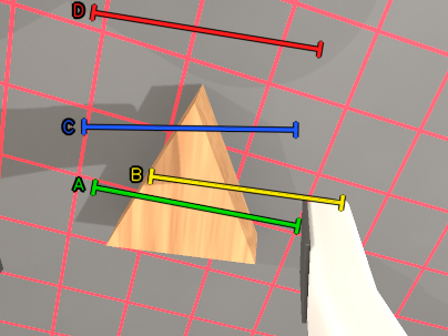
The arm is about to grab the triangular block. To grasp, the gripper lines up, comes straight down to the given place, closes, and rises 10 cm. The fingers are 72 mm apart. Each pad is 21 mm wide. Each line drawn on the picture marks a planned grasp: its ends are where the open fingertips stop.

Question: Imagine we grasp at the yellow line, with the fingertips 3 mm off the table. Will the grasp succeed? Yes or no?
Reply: No
